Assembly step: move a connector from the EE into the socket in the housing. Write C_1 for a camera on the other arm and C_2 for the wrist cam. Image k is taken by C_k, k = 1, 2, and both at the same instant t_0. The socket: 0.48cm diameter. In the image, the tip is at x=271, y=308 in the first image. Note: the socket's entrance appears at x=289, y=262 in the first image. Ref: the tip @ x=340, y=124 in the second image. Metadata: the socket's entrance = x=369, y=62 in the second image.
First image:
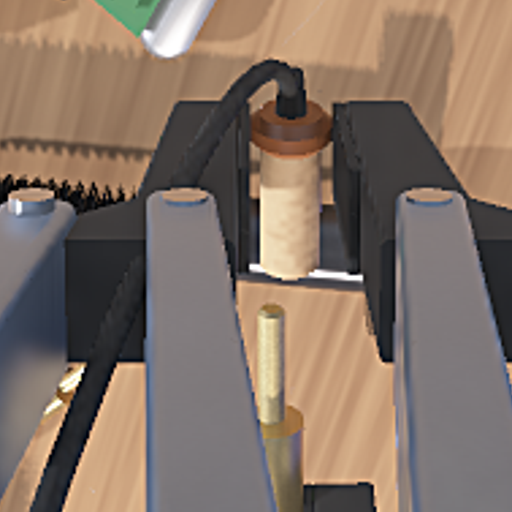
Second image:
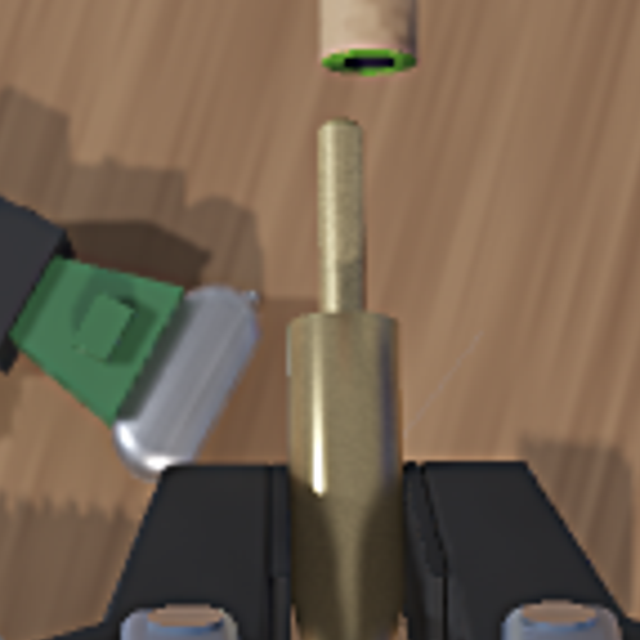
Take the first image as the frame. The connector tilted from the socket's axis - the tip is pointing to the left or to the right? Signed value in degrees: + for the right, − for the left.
-1
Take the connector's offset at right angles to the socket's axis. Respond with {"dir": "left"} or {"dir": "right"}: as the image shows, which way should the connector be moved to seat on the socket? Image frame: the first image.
{"dir": "right"}
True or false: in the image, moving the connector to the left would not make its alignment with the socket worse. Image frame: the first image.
False
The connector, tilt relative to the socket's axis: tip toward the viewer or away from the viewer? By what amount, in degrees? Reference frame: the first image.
7° away
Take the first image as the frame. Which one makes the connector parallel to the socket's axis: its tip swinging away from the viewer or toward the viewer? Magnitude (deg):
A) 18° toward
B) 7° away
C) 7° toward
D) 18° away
C
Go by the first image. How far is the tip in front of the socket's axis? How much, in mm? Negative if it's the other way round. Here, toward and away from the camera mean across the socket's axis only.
2
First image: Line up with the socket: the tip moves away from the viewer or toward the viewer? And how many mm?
2 mm away
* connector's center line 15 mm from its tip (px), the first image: x=271, y=401
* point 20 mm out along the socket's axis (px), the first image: x=288, y=377
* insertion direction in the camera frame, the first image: [0.00, -0.92, -0.38]
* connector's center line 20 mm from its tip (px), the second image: x=344, y=349
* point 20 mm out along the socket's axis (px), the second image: x=370, y=287
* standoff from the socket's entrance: 6 mm
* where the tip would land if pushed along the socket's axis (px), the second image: x=340, y=54
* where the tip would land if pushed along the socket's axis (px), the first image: x=271, y=271
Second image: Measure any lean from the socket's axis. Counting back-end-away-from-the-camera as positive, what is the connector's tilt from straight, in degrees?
-7 degrees
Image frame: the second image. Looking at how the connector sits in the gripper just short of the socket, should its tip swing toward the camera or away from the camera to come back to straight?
Its tip should swing 7° toward the camera.
